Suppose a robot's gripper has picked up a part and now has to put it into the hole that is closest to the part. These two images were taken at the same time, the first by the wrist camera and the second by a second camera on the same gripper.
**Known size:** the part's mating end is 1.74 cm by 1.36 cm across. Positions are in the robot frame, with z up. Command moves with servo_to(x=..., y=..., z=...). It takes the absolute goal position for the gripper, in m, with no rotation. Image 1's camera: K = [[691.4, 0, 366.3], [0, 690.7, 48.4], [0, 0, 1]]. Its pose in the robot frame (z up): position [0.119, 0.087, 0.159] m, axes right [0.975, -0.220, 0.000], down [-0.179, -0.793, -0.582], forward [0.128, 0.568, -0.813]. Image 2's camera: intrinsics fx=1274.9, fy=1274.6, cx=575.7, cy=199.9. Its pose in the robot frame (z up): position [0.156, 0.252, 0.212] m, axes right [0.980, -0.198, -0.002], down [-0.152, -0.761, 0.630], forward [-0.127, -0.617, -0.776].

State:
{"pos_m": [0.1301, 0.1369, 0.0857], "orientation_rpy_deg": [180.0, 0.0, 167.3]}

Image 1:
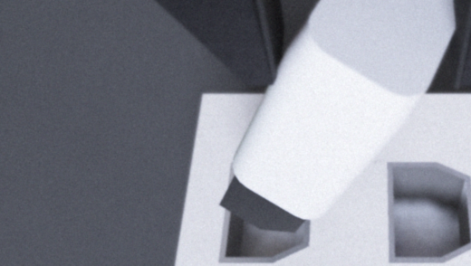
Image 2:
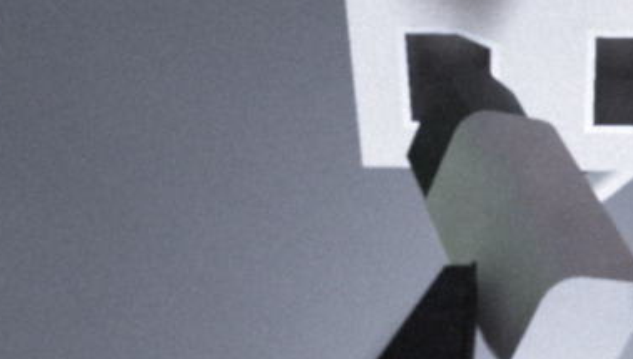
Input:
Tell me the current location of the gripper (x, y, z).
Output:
[0.1301, 0.1369, 0.0857]
